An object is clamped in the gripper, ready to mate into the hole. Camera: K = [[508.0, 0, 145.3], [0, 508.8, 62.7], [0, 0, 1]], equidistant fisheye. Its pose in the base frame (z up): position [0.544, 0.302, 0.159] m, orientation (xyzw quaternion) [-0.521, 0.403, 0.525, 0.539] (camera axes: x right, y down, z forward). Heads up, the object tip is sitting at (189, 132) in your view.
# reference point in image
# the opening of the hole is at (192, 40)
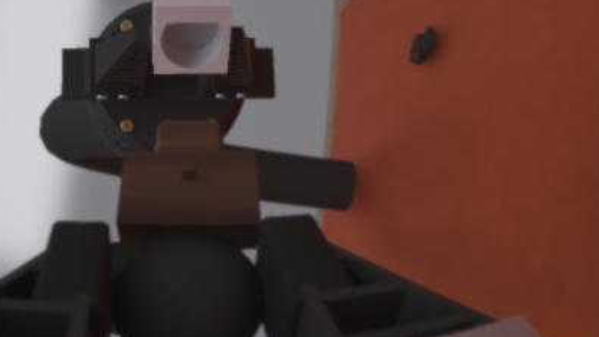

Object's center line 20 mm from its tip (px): (188, 211)
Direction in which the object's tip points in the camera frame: [0.06, -0.64, 0.77]
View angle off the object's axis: 47.6°
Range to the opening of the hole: 13.1 cm
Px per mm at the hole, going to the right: 3.9
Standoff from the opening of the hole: 30.6 mm
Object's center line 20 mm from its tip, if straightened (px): (198, 199)
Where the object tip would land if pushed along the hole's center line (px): (179, 61)
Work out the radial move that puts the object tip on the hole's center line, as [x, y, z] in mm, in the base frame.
[5.9, -2.0, -2.8]
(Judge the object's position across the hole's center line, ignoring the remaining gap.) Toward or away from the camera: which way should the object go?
Toward the camera
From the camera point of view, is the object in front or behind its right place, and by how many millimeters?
Behind, 5.3 mm
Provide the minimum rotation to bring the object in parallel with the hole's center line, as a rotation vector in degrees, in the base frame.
[3, -3, 10]
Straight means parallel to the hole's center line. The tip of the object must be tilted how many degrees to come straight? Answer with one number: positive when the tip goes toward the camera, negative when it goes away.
-8.9°
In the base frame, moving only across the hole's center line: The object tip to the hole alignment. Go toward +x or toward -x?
+x
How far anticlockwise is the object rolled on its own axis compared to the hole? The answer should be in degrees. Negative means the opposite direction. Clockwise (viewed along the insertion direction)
3.1
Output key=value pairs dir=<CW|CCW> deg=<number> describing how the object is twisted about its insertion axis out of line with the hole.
dir=CCW deg=3.1
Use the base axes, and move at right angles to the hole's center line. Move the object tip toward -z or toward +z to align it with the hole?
-z
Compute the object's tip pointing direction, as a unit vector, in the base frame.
[0.55, 0.82, 0.13]
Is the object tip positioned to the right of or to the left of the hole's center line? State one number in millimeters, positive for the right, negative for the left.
-4.3
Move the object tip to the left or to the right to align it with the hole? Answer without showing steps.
Right
